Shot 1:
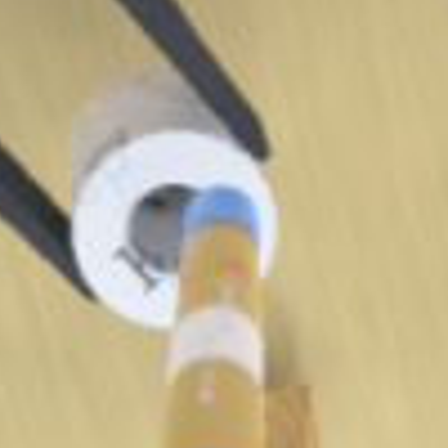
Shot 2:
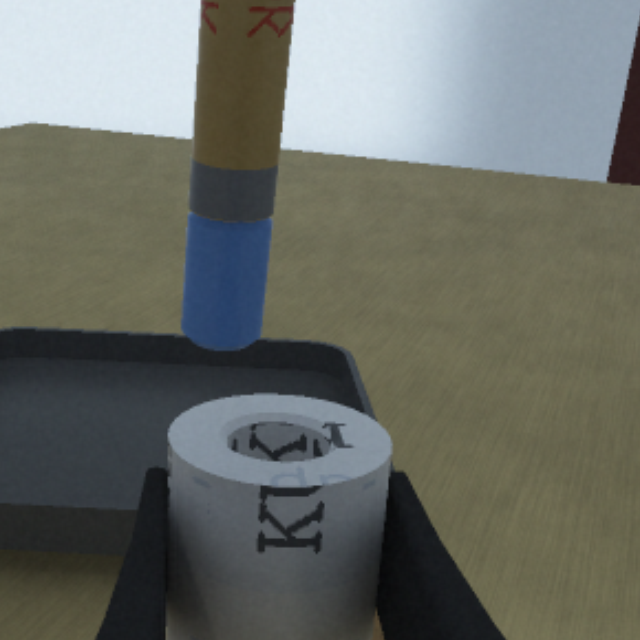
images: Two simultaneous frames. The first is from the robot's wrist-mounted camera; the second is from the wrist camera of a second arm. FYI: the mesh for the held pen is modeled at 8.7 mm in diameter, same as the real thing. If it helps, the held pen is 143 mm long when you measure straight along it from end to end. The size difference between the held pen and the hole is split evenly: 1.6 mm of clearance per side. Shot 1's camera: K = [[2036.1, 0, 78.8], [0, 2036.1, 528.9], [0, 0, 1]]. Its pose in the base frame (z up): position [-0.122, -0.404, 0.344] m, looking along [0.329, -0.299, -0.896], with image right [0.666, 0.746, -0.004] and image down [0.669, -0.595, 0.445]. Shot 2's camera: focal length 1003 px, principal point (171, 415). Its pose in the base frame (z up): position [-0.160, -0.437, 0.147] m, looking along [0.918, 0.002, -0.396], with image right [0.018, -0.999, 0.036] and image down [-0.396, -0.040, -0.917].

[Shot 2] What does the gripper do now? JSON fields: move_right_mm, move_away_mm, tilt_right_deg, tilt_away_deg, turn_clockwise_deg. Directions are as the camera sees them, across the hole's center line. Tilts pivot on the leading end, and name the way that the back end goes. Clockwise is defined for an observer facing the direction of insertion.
{"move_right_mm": 6.9, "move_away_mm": 1.2, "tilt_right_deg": -3, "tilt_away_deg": 5, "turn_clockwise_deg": 0}
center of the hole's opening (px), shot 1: (174, 231)
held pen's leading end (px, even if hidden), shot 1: (221, 218)
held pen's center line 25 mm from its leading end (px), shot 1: (219, 278)
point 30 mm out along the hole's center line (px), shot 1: (191, 311)
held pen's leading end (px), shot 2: (220, 338)
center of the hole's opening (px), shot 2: (279, 435)
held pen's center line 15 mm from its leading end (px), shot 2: (231, 202)
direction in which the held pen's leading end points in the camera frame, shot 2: [-0.05, 0.88, 0.47]
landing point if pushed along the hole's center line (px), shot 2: (217, 437)
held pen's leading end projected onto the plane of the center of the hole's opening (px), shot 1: (214, 190)
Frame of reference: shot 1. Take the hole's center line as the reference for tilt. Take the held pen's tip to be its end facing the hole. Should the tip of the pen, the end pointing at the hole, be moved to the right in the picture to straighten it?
No
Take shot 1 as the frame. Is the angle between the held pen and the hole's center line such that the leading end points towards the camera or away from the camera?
away
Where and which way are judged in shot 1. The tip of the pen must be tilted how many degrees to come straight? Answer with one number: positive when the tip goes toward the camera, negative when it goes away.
+3.3°
